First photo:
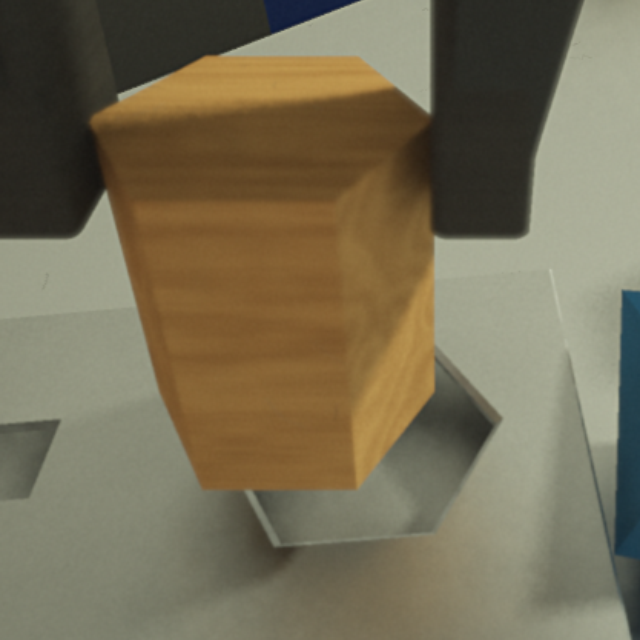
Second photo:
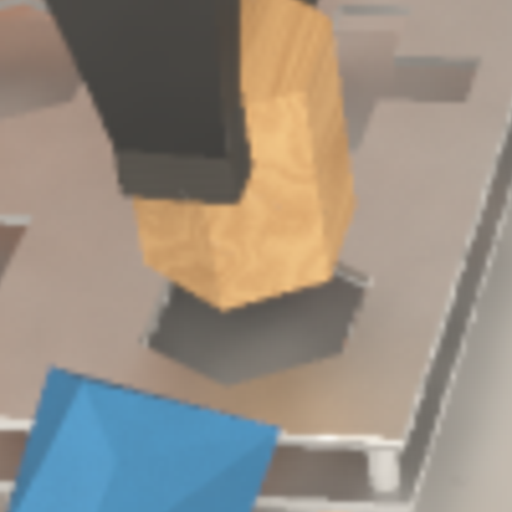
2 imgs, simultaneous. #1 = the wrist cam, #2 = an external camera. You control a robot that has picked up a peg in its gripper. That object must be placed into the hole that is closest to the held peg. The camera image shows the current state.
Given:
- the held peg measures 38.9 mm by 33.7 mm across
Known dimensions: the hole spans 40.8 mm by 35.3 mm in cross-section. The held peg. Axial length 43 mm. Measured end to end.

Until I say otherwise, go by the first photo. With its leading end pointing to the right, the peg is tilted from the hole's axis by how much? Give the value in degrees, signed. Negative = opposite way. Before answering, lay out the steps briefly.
Leading end at (296, 391)
30 mm back along its center line: (273, 215)
If it were straight, that would be at (248, 220)
The difference has a component of 25.7 px to the right
At about 8.44 px/mm, that's 25.7 / 8.44 = 3.0 mm
Its top leans asin(3.0 / 30) = 6° that way, so its leading end points to the left
Answer: -6

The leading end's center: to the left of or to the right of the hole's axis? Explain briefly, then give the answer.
Leading end at (296, 391), hole at (360, 430)
Gap along the axis ≈ 11.0 mm
Pushed straight in, it lands at (310, 442)
Its miss has a component of 50.9 px to the left
Scale that way ≈ 6.77 px/mm
Offset = 50.9 / 6.77 = 7.5 mm
Answer: left

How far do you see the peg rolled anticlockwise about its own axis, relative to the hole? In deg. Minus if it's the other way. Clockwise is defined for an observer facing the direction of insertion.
-1

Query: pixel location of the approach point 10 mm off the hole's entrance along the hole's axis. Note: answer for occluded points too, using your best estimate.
(350, 384)

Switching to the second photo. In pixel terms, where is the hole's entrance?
(255, 309)

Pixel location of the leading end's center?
(250, 234)

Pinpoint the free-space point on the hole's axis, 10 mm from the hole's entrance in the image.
(249, 264)

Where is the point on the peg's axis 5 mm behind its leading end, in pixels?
(247, 213)

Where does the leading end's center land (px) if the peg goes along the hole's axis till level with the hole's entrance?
(258, 283)
